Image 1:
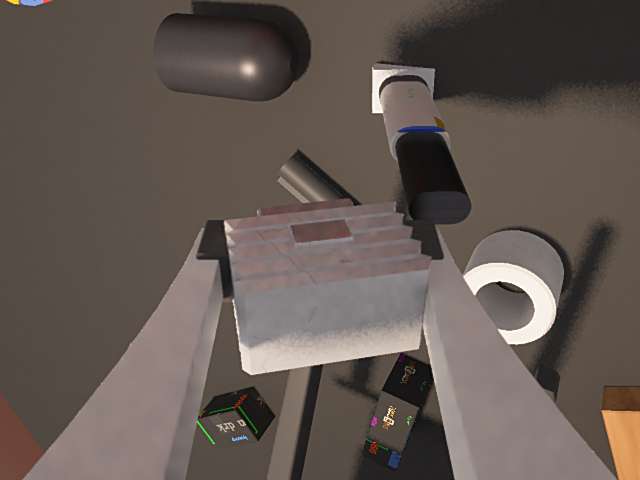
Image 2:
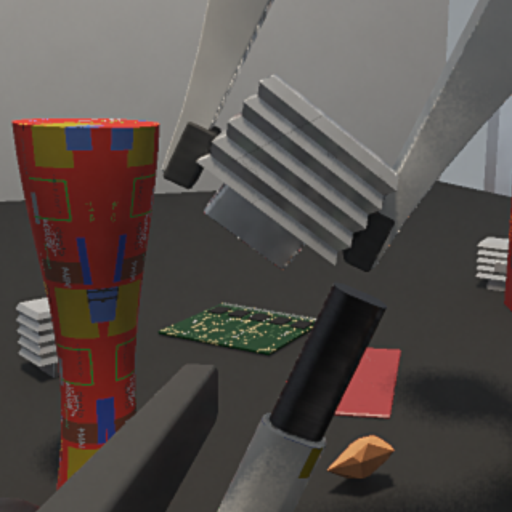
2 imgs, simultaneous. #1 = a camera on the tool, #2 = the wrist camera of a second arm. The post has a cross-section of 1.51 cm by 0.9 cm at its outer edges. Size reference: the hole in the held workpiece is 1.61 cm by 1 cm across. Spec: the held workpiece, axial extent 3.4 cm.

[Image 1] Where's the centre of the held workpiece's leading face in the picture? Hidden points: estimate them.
(305, 232)
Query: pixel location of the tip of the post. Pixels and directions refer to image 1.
(440, 208)
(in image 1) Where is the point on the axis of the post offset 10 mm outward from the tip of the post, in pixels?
(446, 228)
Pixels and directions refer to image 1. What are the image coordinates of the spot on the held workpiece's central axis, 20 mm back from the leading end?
(322, 281)
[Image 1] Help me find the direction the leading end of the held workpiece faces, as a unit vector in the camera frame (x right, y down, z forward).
[-0.21, -0.54, 0.82]
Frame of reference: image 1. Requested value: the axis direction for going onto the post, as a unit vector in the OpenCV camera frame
[0.02, -0.52, 0.86]
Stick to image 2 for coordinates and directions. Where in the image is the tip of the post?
(360, 294)
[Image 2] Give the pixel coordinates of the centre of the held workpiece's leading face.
(246, 234)
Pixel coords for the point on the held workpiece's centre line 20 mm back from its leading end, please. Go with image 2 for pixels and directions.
(298, 169)
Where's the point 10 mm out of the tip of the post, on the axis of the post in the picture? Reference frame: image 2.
(377, 260)
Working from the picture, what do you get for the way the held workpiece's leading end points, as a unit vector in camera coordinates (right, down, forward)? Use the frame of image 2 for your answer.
[-0.63, 0.77, 0.09]
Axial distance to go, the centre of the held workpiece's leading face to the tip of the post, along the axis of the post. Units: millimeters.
4 mm
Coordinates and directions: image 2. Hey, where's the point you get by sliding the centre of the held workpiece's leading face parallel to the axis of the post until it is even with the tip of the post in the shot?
(239, 248)
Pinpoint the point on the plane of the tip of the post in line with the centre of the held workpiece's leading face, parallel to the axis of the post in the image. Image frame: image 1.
(305, 224)
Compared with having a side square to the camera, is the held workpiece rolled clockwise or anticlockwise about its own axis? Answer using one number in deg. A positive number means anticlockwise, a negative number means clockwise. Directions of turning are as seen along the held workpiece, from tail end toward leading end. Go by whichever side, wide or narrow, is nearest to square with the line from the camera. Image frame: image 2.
5
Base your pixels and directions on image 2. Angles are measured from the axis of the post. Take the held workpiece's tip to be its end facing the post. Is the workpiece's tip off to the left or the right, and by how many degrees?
The left, 14°
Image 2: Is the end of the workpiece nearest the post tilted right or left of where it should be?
left
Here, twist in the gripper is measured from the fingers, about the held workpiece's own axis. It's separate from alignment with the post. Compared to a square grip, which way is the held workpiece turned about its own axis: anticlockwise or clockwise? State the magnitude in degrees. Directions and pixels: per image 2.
0°
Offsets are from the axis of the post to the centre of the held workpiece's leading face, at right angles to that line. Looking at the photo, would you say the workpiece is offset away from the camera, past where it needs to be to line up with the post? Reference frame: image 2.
No
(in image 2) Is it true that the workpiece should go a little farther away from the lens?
Yes
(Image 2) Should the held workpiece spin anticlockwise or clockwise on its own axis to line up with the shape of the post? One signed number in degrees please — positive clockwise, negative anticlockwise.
-1
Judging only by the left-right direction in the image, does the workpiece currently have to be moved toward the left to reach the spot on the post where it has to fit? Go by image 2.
No
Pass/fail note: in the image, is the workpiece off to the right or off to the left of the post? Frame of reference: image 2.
Off to the left
